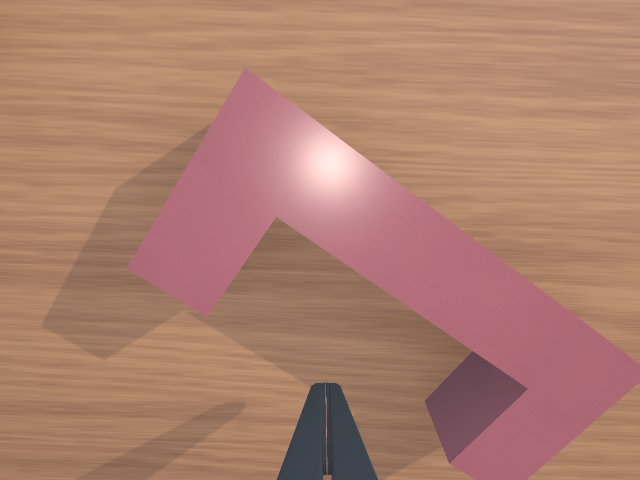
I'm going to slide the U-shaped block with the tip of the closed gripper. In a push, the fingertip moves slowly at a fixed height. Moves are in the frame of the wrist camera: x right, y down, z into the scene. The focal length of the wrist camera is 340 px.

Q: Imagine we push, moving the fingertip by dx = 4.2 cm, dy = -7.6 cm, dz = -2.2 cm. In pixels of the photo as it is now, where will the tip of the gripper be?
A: (471, 159)

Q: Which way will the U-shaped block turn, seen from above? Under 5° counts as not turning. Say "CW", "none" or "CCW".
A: CW

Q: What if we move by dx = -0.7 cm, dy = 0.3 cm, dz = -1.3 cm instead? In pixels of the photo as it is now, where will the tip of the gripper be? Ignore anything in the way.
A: (305, 414)

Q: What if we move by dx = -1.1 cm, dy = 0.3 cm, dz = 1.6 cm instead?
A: (298, 378)
